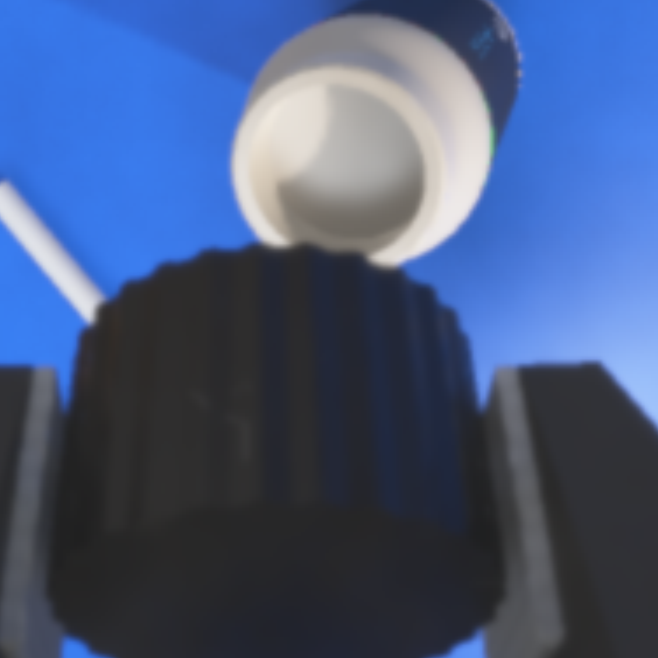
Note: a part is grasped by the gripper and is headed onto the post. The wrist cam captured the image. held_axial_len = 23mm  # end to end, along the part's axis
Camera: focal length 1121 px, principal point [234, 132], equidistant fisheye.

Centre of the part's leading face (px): [272, 378]
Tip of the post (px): [335, 174]
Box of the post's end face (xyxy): [234, 68, 441, 274]
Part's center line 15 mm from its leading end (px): [275, 526]
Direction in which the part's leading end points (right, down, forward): [0.01, -0.65, 0.76]
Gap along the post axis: 51.9 mm
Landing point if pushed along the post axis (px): [385, 209]
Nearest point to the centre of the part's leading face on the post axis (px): [199, 325]
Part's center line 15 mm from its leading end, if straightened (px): [216, 459]
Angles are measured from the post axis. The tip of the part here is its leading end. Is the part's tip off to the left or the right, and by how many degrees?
The left, 16°
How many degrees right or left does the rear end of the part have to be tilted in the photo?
16° left.
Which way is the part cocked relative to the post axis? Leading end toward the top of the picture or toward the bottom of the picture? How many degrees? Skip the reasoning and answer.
Up, 27°
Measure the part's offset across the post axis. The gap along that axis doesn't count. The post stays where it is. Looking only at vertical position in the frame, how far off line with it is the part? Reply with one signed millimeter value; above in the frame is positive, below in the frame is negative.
-4.1 mm
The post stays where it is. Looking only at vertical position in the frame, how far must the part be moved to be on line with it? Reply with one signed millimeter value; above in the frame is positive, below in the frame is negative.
+4.1 mm
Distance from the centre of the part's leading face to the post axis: 8.0 mm
